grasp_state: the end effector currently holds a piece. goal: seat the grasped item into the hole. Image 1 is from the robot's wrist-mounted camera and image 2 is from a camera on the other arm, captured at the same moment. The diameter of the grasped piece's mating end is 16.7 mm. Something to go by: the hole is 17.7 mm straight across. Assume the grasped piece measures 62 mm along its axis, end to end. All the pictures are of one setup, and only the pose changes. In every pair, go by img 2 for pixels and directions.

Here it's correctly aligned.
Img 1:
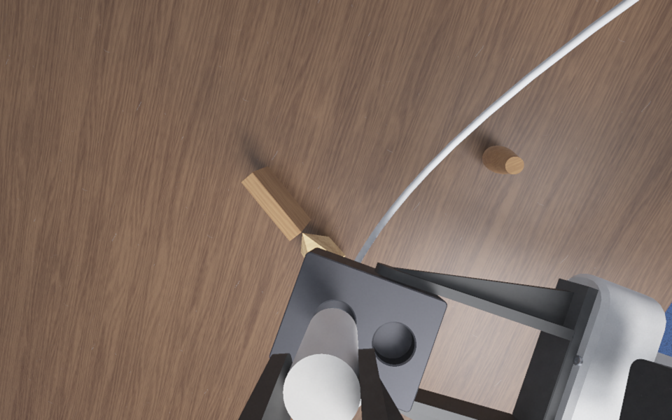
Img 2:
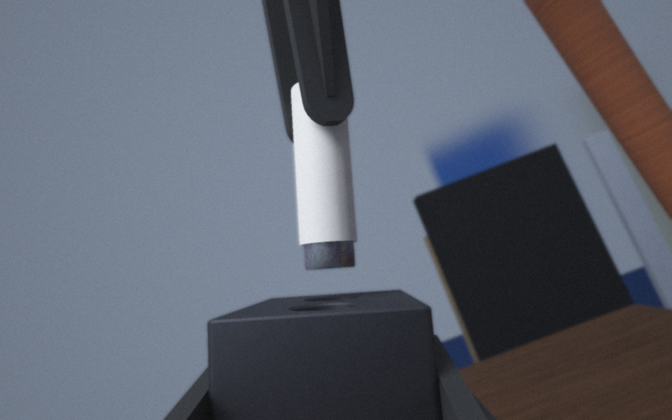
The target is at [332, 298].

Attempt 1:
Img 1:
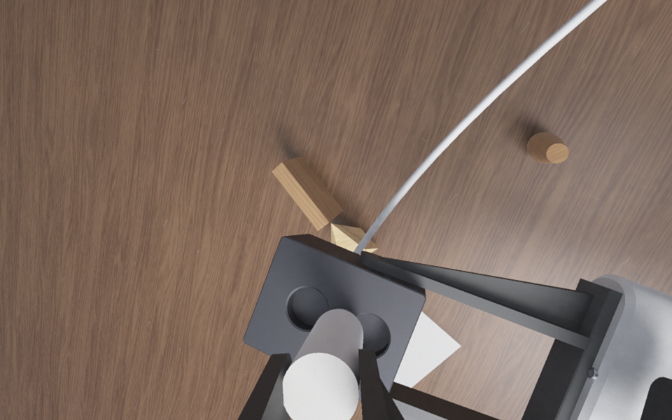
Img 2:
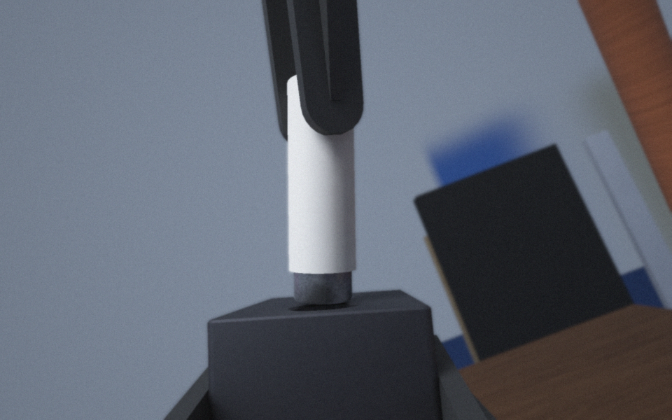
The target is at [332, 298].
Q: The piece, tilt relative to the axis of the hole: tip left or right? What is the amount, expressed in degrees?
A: 3 deg left

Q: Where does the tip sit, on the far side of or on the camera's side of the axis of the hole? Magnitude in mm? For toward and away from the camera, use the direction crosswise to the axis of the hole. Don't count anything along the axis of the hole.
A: 15.7 mm to the camera's side

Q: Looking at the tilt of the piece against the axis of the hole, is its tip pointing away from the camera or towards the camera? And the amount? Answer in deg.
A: 6 deg away

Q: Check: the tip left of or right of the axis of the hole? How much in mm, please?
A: 2.8 mm left

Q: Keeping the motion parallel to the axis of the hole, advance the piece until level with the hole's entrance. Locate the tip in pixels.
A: [323, 302]

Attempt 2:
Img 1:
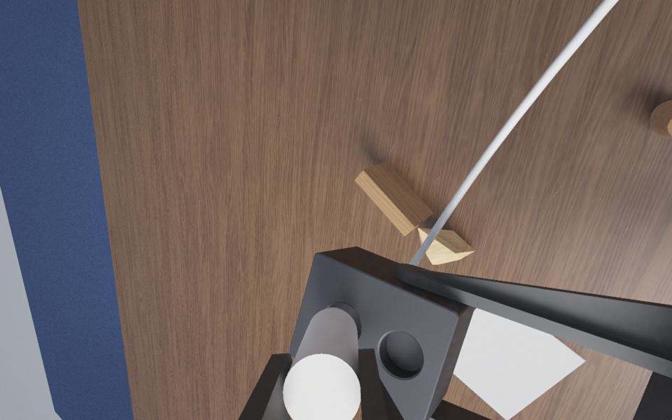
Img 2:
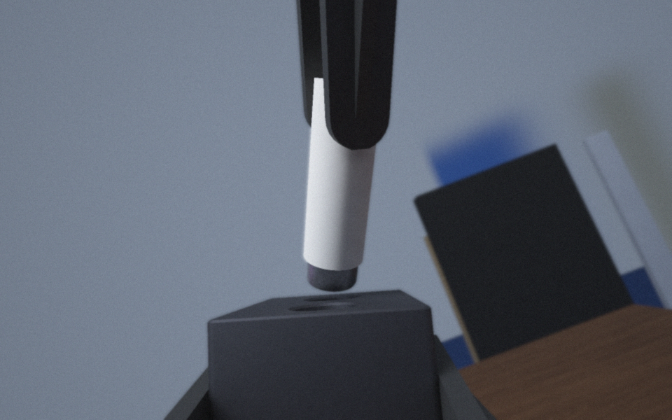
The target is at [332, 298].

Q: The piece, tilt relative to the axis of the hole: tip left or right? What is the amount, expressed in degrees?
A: 8 deg left

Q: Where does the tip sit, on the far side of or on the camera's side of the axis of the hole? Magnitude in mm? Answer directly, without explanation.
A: 0.4 mm to the far side

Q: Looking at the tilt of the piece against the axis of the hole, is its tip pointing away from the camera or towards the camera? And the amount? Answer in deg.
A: 27 deg away

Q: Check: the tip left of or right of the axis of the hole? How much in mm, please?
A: 0.1 mm right

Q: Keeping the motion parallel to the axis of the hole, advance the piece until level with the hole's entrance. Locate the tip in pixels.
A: [332, 297]

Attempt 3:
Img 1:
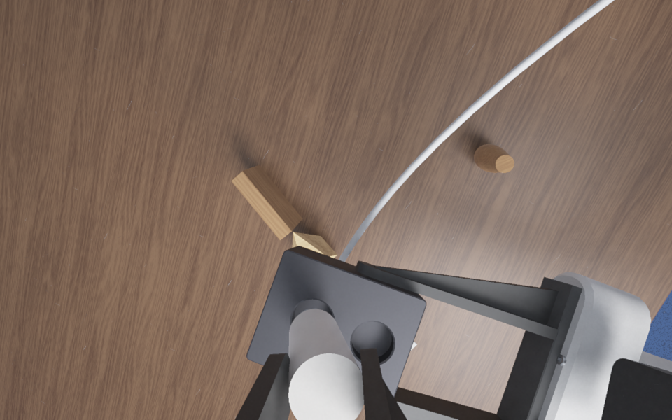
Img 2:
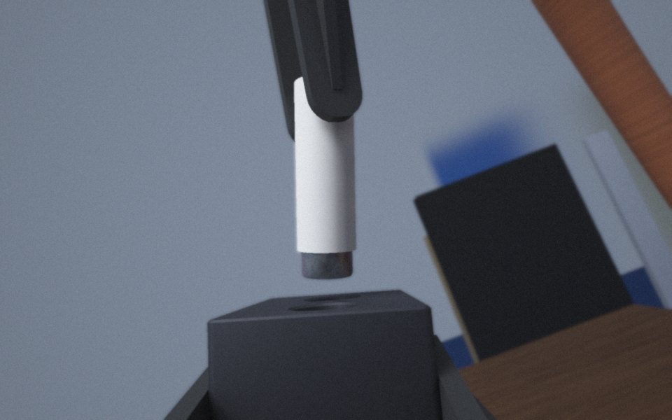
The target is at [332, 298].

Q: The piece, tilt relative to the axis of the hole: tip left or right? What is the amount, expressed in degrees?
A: 3 deg left

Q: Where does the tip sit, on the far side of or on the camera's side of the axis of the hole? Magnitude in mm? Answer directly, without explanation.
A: 1.3 mm to the camera's side

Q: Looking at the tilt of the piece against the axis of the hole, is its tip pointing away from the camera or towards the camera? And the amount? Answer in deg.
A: 9 deg away

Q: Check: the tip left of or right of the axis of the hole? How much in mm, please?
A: 1.1 mm left

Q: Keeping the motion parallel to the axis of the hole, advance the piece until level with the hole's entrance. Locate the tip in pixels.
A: [328, 298]

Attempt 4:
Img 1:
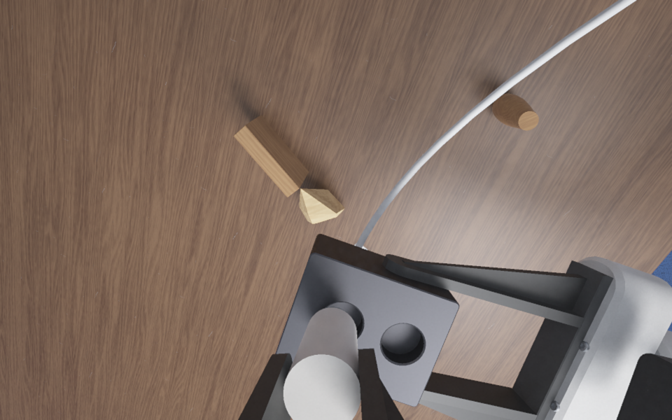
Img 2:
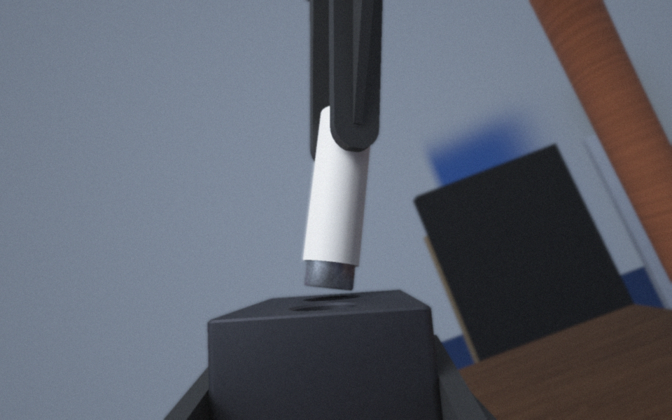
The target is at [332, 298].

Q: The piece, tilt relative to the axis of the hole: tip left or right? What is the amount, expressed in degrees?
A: 10 deg left

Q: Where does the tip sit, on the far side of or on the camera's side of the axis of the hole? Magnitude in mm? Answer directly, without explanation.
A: 3.4 mm to the far side

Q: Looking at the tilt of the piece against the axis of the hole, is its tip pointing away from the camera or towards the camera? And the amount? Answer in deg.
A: 3 deg towards

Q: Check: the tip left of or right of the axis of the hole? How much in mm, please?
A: 1.1 mm left

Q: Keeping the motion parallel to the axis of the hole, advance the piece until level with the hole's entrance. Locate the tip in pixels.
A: [328, 297]
